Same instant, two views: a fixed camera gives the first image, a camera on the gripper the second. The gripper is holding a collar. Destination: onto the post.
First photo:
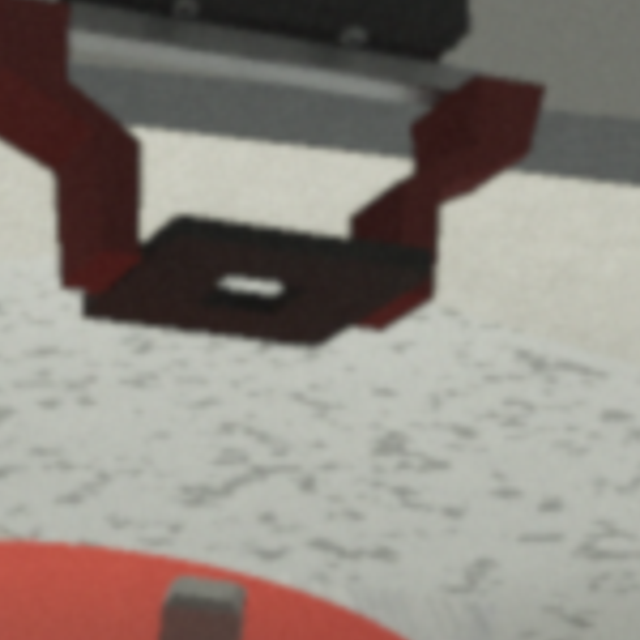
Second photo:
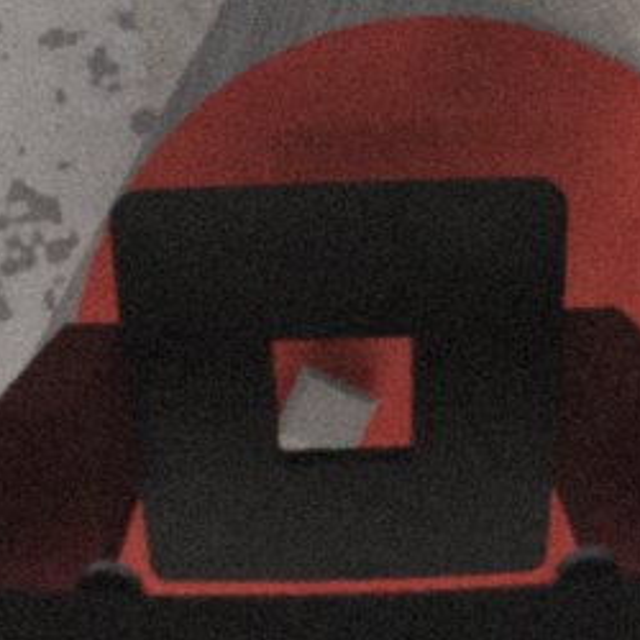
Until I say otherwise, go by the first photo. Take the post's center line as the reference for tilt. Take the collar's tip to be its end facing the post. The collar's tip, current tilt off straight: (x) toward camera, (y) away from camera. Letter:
x
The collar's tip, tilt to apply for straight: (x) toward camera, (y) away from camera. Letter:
y
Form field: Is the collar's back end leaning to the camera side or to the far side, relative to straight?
The back end leans 31° to the far side.
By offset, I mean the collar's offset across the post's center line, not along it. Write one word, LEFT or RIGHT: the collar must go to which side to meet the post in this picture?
LEFT
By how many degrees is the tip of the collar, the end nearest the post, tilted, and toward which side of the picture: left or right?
5° to the right
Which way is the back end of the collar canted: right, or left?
It's canted left.
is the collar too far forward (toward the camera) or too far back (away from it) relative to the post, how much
too far back, 2 mm
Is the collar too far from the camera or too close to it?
Too far from the camera, by 2 mm.
